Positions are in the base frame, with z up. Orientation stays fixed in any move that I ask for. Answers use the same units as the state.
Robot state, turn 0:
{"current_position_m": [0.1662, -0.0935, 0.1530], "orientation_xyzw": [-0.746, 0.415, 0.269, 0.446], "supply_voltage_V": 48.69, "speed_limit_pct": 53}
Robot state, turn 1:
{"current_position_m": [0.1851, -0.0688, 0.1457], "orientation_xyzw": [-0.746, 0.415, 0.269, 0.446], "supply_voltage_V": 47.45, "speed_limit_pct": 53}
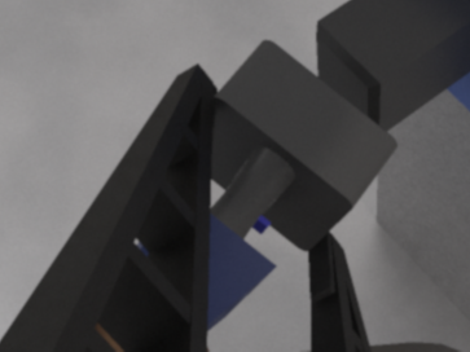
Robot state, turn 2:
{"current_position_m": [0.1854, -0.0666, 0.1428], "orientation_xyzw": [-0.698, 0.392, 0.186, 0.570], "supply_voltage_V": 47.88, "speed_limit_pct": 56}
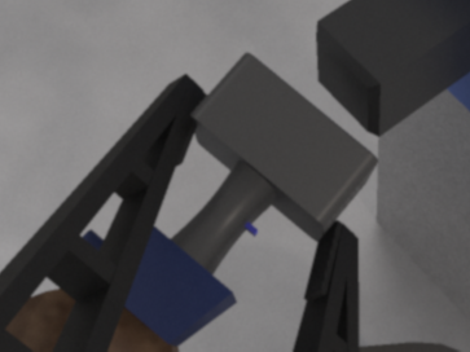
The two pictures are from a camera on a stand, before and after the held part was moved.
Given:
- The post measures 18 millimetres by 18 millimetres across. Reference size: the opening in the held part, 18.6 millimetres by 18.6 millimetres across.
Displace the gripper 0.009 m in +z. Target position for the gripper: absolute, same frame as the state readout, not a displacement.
[0.1854, -0.0666, 0.1518]
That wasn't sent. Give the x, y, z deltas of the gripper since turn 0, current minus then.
[0.0192, 0.0269, -0.0102]
